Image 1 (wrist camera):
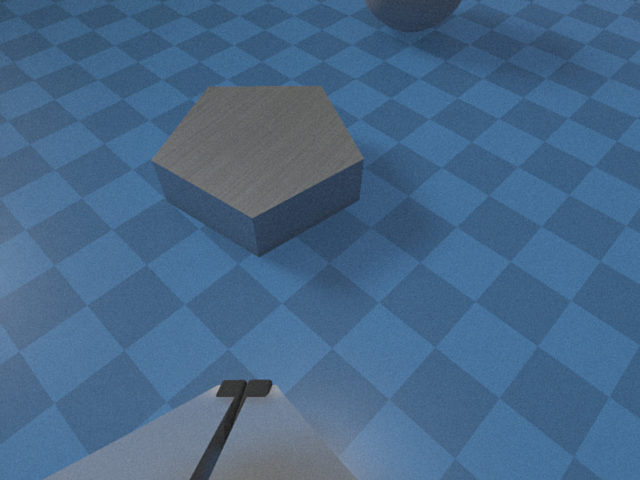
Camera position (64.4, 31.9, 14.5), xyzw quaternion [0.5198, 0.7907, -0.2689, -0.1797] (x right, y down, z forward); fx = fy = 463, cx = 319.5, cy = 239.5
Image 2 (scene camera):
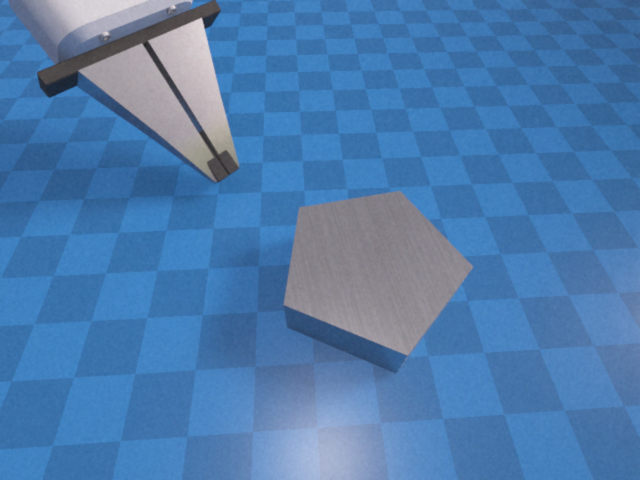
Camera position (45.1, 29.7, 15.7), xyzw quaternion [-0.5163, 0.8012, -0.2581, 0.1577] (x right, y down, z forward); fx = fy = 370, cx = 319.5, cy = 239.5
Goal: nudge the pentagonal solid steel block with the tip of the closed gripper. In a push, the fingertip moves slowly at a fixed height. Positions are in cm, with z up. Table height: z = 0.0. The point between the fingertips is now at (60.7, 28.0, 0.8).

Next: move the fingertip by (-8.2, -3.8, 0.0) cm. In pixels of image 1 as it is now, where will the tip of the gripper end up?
(262, 177)

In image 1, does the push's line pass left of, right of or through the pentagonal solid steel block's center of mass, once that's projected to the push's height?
Through it

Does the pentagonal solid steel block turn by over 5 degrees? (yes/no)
no

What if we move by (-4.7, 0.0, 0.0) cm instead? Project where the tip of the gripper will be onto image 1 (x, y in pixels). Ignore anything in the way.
(310, 270)
